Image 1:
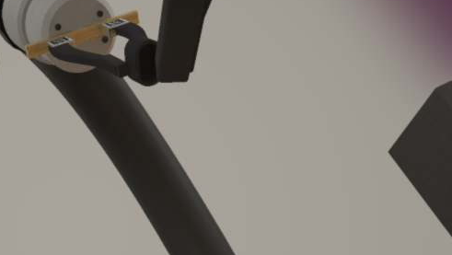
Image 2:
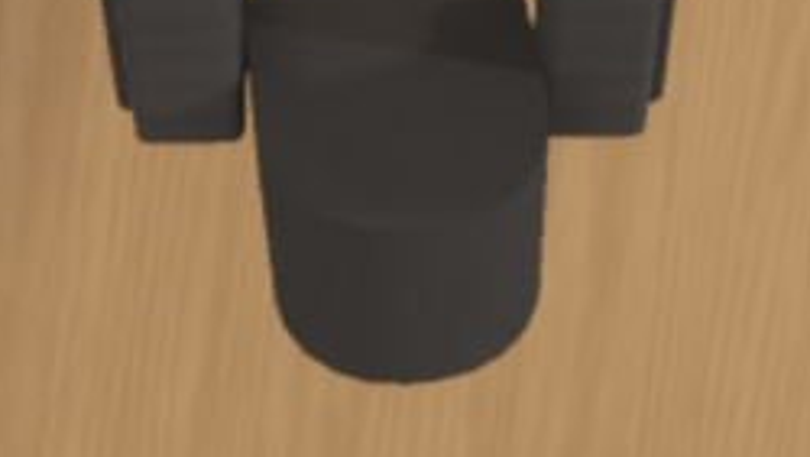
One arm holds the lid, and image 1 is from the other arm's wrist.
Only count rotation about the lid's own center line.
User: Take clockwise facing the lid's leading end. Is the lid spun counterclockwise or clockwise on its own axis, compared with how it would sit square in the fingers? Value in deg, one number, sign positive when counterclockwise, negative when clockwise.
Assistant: -6.7
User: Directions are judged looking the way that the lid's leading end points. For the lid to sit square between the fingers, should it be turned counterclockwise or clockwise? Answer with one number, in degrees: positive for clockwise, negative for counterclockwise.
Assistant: 6.7
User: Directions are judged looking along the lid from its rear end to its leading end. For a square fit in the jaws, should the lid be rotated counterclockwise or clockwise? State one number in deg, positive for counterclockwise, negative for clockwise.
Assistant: -6.7
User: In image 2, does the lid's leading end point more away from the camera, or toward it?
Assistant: Away
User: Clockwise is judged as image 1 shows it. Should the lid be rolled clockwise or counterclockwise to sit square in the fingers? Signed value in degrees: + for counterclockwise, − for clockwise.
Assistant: 6.7
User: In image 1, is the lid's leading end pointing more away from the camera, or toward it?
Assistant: Toward
